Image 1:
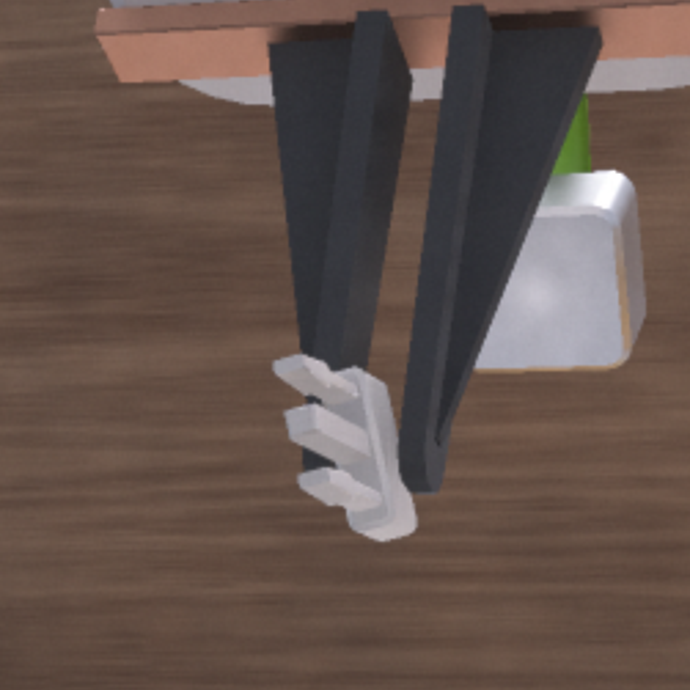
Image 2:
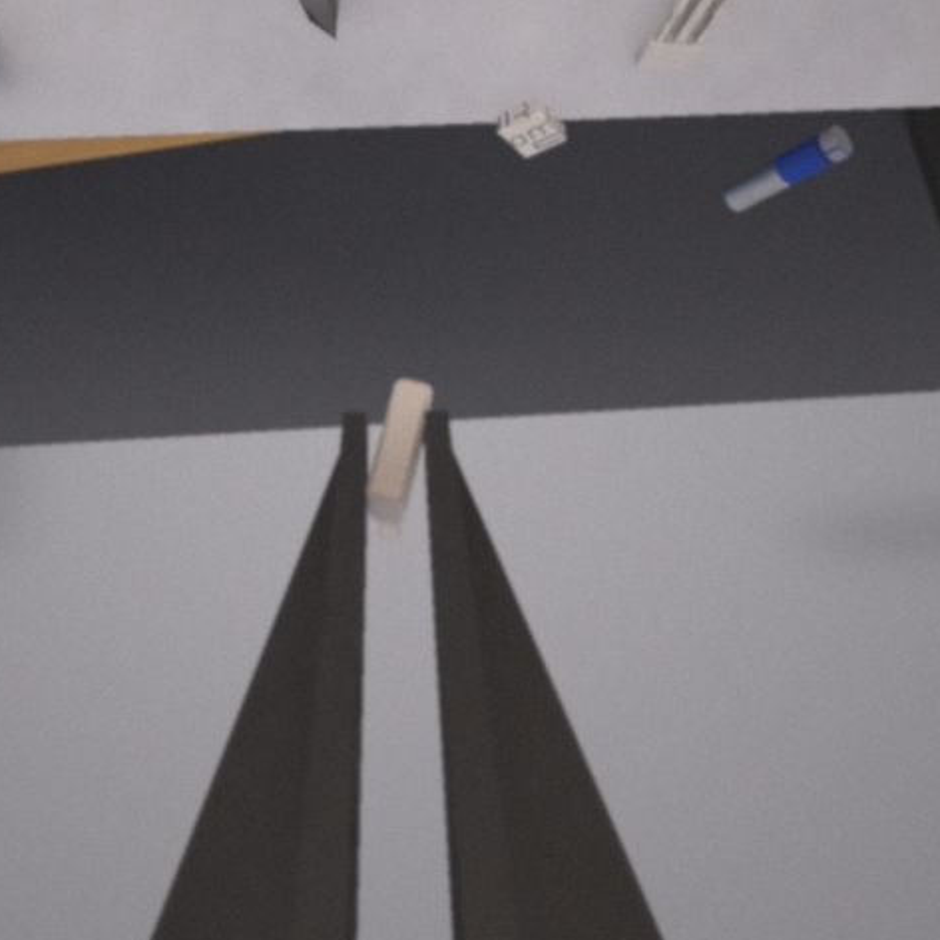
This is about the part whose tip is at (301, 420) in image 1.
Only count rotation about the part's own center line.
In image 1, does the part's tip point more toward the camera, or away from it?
toward
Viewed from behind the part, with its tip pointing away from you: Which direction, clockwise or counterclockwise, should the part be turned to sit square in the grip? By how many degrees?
counterclockwise, 15.2 deg
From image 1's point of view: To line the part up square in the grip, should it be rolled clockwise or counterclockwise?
clockwise
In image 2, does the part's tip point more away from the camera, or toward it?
away
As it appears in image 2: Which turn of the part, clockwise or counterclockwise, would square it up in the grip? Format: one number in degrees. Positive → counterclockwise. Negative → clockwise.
15.2
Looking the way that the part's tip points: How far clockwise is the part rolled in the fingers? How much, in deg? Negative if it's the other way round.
15.2
